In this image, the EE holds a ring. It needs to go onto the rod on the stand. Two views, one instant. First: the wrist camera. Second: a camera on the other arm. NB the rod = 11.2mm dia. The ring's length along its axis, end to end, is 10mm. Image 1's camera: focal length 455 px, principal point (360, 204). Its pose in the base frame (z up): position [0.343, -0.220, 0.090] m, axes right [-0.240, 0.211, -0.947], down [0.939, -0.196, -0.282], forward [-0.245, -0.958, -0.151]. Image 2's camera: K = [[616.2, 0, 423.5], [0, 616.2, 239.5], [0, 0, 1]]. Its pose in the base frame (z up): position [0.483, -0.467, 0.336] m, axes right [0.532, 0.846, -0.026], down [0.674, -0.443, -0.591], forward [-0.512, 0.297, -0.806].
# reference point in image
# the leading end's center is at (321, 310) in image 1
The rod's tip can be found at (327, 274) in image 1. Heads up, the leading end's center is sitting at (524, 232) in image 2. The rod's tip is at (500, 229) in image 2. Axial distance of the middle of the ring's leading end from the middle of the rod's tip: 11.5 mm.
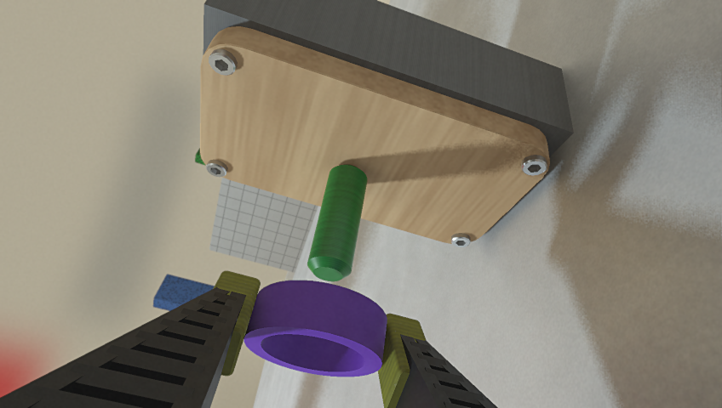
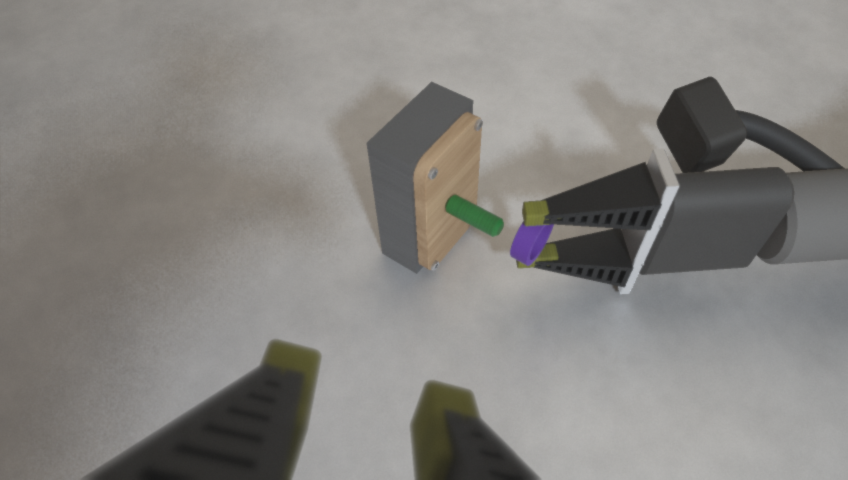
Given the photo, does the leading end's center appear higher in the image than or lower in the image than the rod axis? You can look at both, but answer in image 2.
Higher

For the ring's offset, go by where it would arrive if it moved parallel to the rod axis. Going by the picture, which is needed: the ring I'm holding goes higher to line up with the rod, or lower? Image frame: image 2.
lower

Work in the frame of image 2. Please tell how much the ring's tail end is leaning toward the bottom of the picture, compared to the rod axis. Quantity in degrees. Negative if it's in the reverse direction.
0.0

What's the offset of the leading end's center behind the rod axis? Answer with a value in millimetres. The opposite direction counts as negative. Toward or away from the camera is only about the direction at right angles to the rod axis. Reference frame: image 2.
2.6

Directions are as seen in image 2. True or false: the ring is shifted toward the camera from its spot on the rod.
False
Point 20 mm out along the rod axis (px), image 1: (311, 354)
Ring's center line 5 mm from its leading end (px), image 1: (317, 332)
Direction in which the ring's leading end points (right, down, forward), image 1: [0.14, -0.80, 0.59]
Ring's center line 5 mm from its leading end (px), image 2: (532, 236)
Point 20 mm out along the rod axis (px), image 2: (533, 246)
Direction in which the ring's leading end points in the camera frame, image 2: [-0.81, -0.46, 0.36]
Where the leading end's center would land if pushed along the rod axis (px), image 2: (505, 222)
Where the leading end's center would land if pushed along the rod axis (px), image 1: (331, 265)

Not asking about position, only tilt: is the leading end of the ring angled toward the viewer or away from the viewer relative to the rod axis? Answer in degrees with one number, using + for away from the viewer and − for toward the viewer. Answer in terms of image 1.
0.0
